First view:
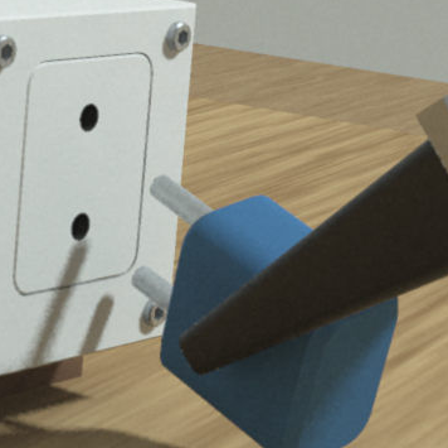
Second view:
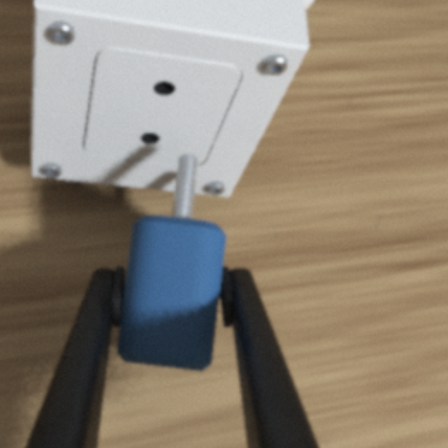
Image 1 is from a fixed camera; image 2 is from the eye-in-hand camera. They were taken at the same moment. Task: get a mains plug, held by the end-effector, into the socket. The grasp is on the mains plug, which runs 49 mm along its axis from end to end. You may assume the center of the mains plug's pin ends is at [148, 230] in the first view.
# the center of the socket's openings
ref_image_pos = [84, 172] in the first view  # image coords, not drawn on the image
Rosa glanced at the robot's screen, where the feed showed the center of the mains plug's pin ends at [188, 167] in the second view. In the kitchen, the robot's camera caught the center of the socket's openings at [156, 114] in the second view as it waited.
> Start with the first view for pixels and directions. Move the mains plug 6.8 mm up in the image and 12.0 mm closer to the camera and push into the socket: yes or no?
No. Swing the mains plug's rear end 18.6° up in the image, pivoting on its tip. Roll it 11.4° clockwise, as seen from its rear end. Then make that move, and guide it straight in.
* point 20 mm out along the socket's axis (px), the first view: [174, 195]
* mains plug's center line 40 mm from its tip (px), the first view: [308, 354]
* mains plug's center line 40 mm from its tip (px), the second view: [168, 328]
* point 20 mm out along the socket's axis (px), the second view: [156, 187]
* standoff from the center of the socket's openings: 7.0 mm
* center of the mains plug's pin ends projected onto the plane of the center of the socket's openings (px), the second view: [188, 143]
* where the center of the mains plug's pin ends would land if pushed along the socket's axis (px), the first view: [117, 221]
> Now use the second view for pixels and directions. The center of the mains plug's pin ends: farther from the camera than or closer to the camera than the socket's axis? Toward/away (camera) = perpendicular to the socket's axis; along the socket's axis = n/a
farther
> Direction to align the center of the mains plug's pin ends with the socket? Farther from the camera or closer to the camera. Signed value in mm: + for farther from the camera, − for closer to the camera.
-11.6
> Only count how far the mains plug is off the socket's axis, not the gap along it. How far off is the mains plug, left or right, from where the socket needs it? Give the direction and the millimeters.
7.6 mm right
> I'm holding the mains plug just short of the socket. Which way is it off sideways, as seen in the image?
Right.
